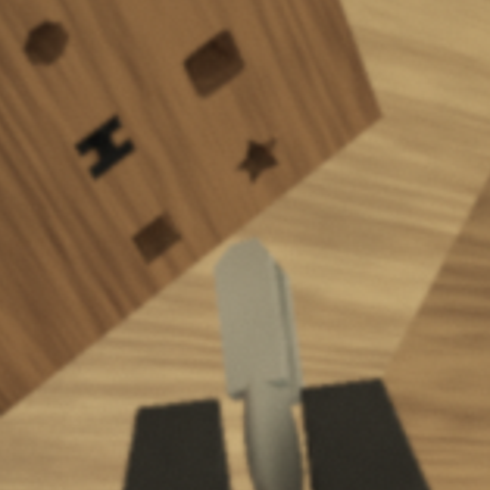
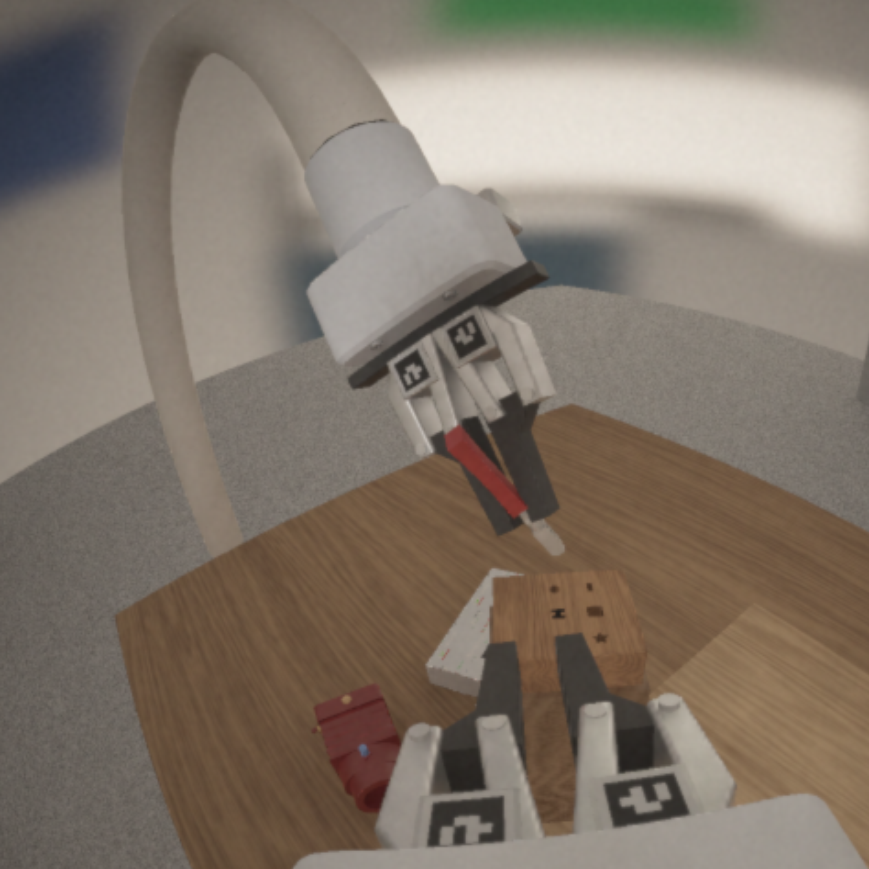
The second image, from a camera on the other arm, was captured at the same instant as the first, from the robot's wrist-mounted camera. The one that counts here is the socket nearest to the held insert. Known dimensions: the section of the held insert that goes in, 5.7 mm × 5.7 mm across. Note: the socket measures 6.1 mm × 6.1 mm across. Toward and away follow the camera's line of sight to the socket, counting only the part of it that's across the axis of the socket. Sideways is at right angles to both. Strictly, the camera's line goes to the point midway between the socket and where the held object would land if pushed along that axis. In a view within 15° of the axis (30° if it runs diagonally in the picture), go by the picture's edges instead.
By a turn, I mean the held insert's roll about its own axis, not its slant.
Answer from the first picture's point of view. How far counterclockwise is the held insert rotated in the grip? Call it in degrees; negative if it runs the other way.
20

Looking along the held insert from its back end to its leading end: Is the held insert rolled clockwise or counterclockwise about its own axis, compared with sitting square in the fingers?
counterclockwise

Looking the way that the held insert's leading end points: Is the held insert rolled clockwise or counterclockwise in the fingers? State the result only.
counterclockwise
